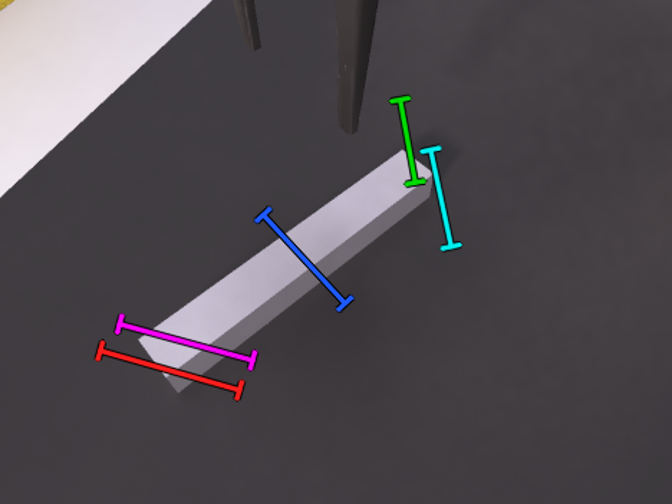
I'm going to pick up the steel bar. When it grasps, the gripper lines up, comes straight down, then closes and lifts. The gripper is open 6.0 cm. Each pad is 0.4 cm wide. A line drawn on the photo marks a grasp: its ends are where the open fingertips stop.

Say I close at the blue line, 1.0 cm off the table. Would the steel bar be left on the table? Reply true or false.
false
